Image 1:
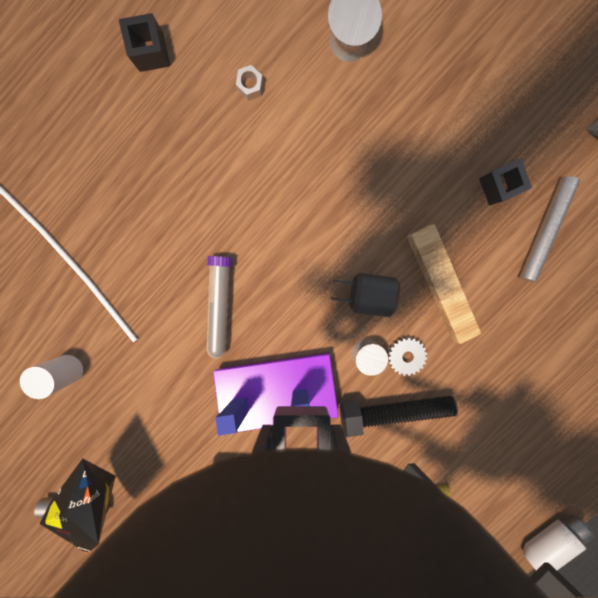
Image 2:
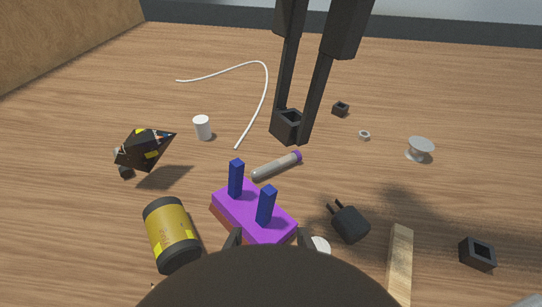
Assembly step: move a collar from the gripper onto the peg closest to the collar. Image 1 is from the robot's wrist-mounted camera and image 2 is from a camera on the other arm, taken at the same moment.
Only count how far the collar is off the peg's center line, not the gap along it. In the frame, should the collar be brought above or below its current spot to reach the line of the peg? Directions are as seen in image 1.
Below

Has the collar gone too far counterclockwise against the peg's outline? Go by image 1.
No
